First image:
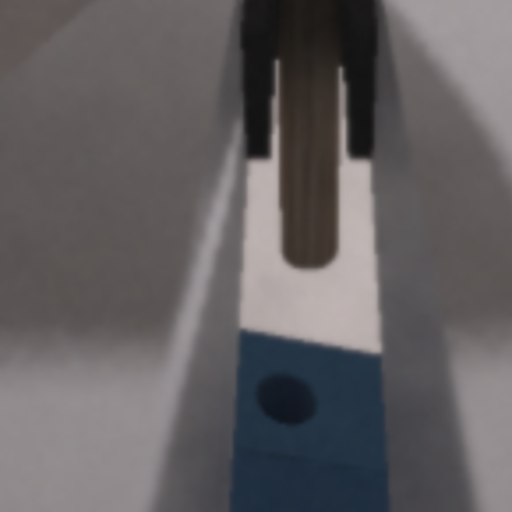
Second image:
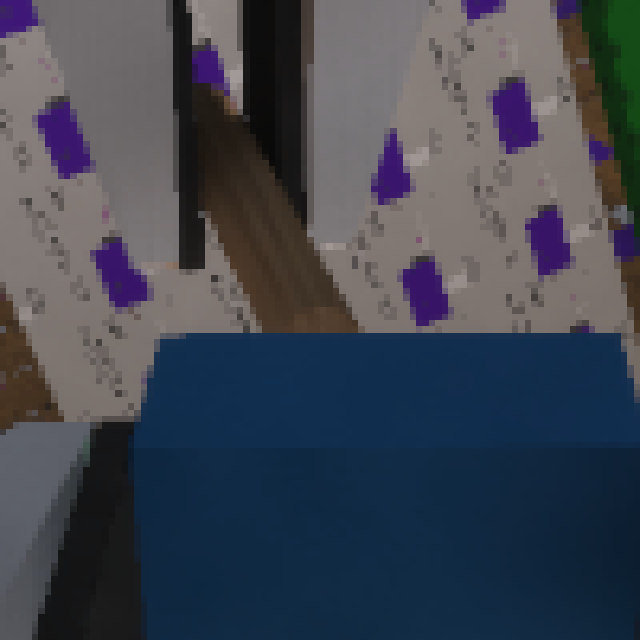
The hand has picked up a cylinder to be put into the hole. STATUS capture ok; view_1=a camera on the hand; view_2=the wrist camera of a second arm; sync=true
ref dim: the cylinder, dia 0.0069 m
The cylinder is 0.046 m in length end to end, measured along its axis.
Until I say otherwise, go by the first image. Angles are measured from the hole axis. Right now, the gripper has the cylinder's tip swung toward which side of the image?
Right

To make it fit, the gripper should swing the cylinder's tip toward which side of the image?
Left

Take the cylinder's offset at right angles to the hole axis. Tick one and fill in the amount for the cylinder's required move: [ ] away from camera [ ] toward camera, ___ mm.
Toward camera, 1.1 mm

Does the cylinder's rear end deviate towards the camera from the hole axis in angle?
Yes

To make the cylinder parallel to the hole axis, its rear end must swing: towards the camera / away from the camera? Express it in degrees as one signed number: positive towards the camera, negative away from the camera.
-9
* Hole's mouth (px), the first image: (286, 398)
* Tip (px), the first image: (309, 249)
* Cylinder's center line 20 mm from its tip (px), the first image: (309, 115)
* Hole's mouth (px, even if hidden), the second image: (356, 457)
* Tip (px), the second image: (319, 348)
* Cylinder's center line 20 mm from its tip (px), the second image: (261, 235)
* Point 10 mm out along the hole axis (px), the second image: (358, 391)
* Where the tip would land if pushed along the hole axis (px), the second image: (309, 484)
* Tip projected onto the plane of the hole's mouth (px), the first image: (263, 381)

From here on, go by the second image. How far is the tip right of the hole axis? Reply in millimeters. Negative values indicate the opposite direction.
-2.9

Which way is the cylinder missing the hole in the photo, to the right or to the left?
It's missing it to the left.

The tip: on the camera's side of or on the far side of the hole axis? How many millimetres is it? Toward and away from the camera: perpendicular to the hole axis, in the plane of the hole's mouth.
2.2 mm to the far side

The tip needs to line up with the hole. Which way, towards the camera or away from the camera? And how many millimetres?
2.2 mm towards
